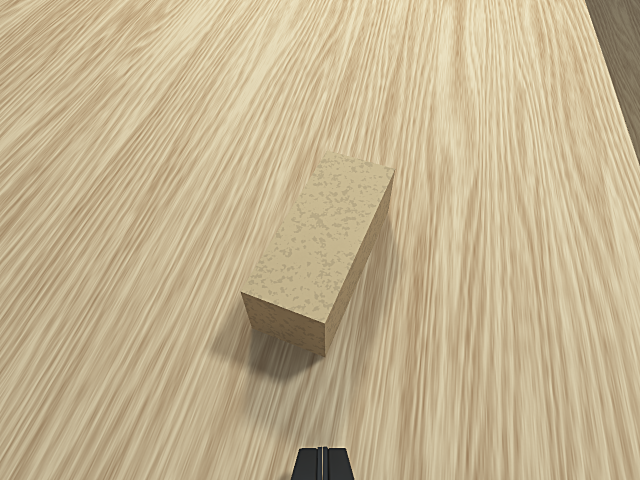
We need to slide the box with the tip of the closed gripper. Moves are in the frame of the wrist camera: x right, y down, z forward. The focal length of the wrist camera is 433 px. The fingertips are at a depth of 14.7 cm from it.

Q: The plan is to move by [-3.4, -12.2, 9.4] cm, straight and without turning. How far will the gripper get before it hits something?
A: About 4.0 cm

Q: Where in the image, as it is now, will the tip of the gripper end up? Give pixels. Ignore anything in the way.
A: [260, 153]
